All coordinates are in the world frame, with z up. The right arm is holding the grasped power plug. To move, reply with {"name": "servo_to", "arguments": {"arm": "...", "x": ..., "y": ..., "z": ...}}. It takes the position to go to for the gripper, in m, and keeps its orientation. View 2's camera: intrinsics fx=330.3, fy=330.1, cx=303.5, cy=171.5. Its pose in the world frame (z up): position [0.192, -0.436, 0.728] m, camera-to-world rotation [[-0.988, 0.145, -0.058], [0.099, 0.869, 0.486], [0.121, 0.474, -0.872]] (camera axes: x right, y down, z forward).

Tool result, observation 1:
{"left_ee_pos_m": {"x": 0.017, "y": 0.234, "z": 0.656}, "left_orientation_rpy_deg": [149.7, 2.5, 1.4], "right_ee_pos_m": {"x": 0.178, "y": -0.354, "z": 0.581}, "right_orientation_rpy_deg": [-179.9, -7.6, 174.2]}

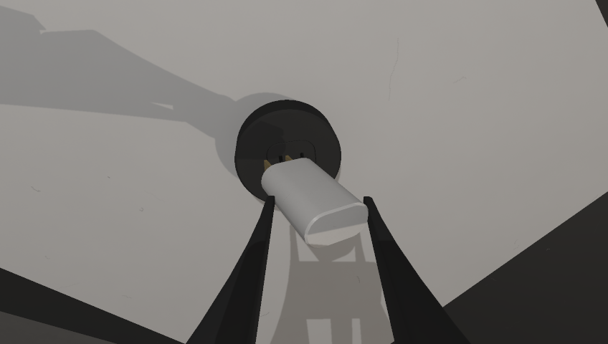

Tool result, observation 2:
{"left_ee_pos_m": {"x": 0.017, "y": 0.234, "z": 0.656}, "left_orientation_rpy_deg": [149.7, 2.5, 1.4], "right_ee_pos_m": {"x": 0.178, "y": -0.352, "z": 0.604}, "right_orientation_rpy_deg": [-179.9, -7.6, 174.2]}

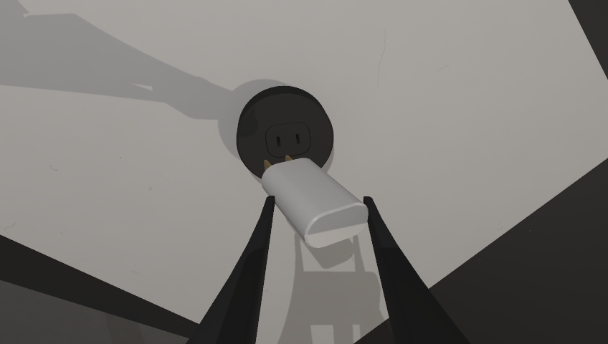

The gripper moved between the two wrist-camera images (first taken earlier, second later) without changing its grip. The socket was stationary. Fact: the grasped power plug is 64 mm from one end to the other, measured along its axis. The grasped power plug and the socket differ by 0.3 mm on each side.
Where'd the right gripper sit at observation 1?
{"x": 0.178, "y": -0.354, "z": 0.581}
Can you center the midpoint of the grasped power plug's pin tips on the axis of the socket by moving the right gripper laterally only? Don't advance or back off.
{"name": "servo_to", "arguments": {"arm": "right", "x": 0.169, "y": -0.350, "z": 0.604}}
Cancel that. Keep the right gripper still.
{"name": "servo_to", "arguments": {"arm": "right", "x": 0.178, "y": -0.352, "z": 0.604}}
